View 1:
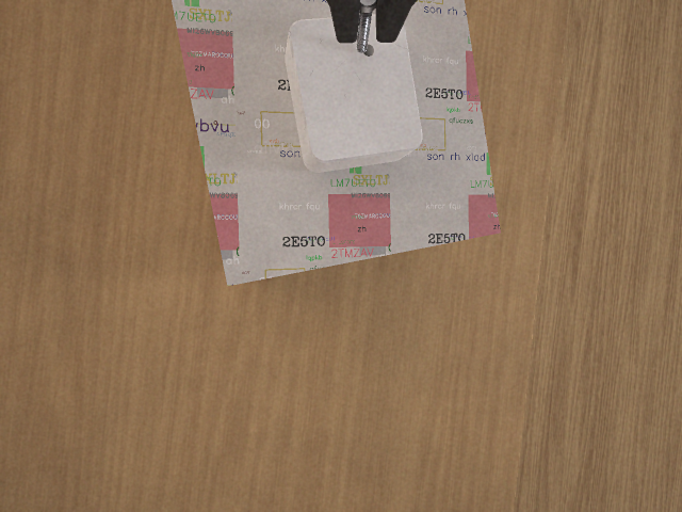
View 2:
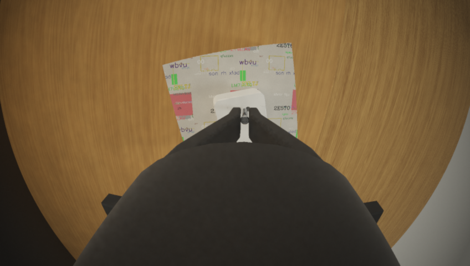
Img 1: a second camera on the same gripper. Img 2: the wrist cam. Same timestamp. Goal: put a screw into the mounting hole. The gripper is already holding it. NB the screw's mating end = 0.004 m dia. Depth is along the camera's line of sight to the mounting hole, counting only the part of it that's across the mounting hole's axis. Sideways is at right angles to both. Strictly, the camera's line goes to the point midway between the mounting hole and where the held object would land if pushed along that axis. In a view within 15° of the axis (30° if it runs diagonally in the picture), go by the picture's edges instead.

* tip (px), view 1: (361, 48)
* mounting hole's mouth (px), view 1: (368, 50)
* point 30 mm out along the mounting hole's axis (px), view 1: (394, 2)
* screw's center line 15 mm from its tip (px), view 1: (364, 24)
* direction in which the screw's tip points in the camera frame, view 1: [-0.01, 0.02, 1.00]
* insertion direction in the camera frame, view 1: [-0.20, -0.02, 0.98]
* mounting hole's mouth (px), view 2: (247, 109)
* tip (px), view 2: (244, 110)
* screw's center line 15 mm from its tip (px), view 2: (244, 115)
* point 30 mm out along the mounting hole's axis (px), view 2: (256, 121)
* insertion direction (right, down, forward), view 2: [-0.13, -0.41, 0.90]
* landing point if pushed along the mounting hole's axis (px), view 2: (244, 109)
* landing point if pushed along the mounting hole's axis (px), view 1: (360, 50)

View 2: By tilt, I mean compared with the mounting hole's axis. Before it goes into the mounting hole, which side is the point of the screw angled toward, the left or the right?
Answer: It's angled toward the right.

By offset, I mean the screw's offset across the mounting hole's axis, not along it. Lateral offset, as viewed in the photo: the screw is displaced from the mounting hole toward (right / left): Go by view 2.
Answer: Left

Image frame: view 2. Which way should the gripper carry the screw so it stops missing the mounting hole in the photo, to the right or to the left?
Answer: It should carry it to the right.

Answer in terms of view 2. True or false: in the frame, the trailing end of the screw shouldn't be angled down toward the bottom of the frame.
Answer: False

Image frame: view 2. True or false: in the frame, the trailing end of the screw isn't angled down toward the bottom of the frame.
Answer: True

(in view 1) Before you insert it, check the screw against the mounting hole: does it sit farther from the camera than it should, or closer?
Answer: Closer

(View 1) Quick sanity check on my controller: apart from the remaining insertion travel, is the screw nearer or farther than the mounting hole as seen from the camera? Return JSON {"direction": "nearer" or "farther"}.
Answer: {"direction": "nearer"}
